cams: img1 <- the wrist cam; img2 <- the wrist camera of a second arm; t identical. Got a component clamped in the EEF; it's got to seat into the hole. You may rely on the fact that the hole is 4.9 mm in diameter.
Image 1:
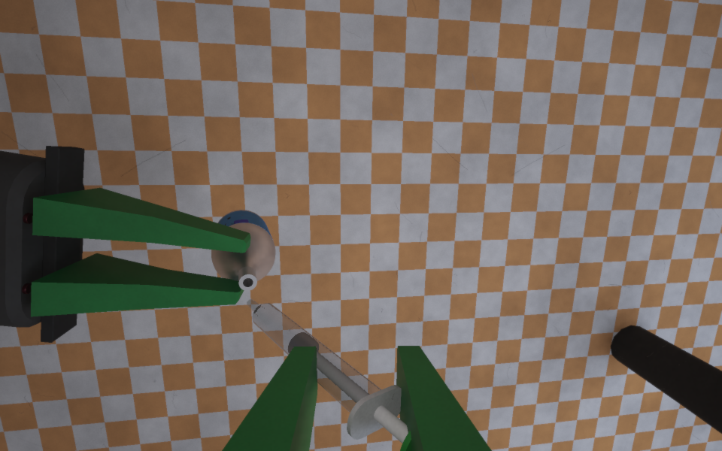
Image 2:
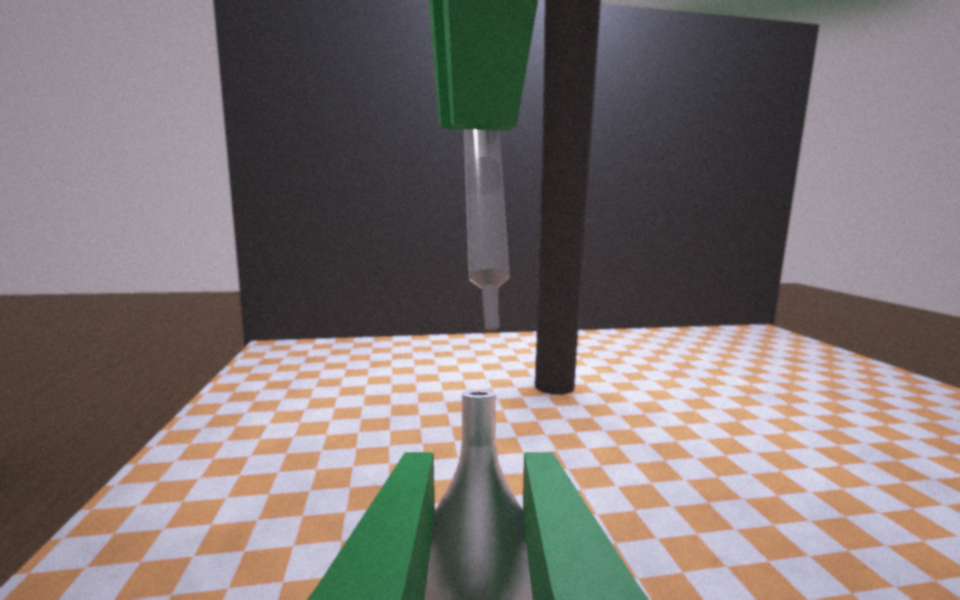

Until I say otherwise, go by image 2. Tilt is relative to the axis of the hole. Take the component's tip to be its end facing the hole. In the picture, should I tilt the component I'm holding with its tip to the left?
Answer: Yes
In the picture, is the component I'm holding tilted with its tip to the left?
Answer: No
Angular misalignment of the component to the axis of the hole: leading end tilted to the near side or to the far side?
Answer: near side
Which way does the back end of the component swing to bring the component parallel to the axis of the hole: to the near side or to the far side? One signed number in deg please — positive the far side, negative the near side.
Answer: -21
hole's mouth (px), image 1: (248,282)
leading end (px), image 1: (250,302)
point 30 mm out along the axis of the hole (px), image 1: (251,308)
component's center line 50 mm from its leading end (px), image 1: (309,353)
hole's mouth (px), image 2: (478,393)
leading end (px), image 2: (491,327)
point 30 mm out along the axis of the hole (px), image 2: (478,274)
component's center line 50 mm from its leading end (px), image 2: (483,164)
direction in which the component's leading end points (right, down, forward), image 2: [0.04, 0.93, -0.35]
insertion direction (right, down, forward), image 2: [0.00, 1.00, 0.01]
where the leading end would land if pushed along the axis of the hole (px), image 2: (491,393)
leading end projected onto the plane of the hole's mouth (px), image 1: (248,288)
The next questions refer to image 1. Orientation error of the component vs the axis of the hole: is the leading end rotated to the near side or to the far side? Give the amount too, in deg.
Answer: near side, 3°
